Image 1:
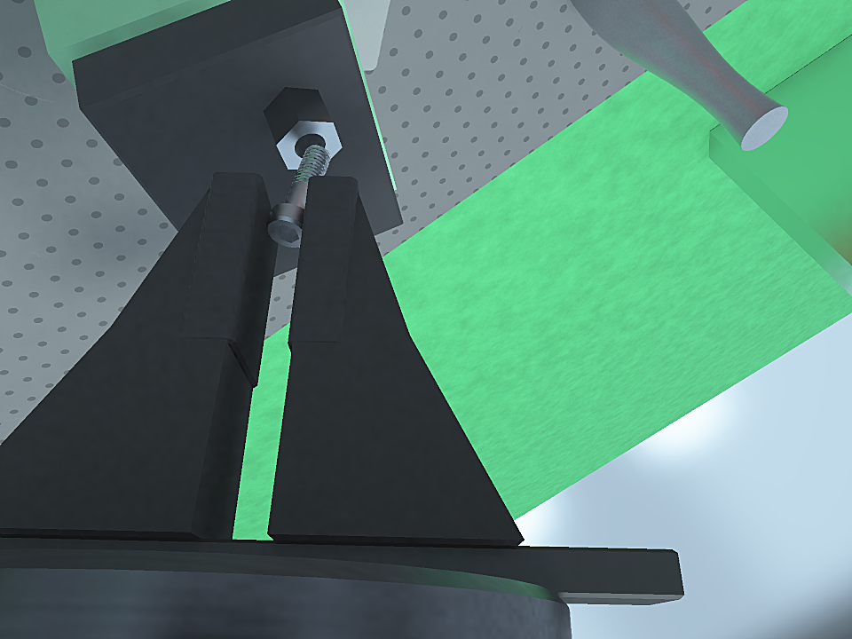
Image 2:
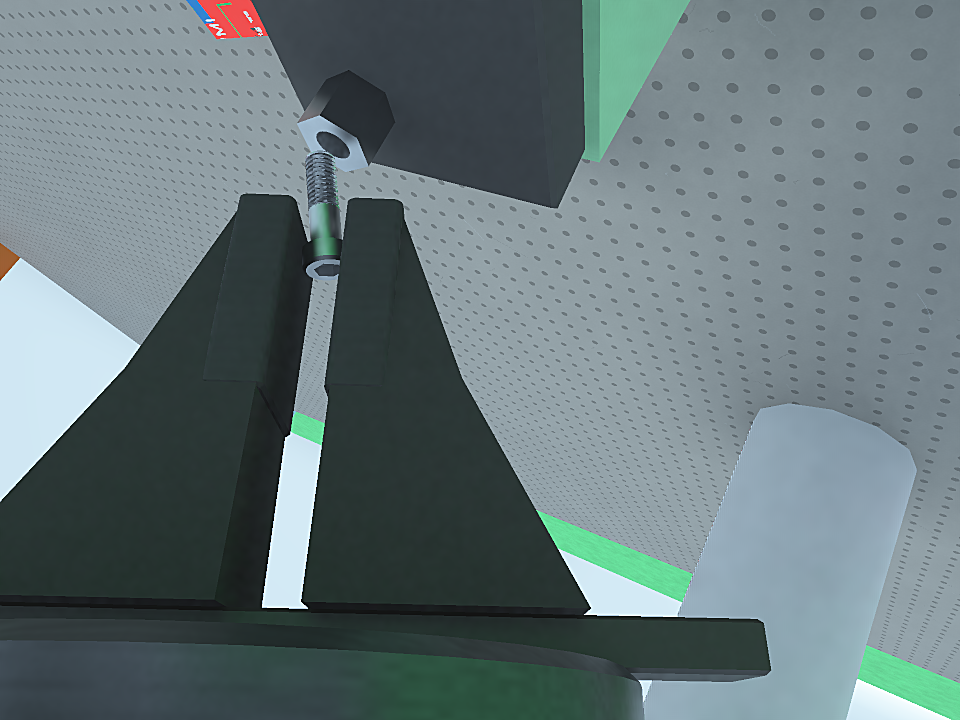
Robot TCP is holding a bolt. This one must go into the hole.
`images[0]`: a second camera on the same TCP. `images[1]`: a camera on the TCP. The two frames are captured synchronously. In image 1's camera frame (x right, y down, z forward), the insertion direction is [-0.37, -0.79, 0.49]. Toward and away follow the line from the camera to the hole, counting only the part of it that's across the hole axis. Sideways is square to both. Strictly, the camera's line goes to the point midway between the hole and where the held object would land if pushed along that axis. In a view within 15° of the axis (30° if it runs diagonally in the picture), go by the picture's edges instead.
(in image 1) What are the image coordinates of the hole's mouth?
(310, 146)

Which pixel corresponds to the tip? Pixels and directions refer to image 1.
(318, 154)

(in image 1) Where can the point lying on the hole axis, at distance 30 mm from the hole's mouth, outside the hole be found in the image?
(359, 263)

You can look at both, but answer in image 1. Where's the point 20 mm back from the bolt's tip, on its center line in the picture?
(287, 232)

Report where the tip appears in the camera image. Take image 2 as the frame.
(320, 159)

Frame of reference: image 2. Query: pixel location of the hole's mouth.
(333, 145)

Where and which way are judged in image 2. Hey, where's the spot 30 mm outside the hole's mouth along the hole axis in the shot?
(238, 294)

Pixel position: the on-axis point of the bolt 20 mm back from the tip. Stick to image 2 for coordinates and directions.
(328, 268)

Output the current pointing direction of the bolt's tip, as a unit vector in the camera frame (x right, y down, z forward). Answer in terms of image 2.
[-0.14, -0.93, 0.34]

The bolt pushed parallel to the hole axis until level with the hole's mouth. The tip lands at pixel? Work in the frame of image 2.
(329, 145)

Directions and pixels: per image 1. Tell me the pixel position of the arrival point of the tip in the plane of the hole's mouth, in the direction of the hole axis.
(313, 143)

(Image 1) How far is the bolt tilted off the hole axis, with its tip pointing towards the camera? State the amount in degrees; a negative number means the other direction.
-9

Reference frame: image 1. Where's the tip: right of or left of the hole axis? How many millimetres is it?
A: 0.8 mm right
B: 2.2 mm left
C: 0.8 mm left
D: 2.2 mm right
A

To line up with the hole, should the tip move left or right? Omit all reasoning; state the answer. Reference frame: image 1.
Left

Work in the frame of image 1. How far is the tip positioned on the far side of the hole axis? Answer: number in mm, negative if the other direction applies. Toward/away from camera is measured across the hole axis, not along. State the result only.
-0.2

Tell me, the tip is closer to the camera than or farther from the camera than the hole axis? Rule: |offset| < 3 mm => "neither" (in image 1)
neither

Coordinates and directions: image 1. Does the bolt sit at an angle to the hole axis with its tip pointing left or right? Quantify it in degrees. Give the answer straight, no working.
Right, 30°

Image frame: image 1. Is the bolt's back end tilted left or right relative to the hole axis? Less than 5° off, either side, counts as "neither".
Left

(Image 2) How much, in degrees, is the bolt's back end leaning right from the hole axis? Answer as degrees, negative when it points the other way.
28
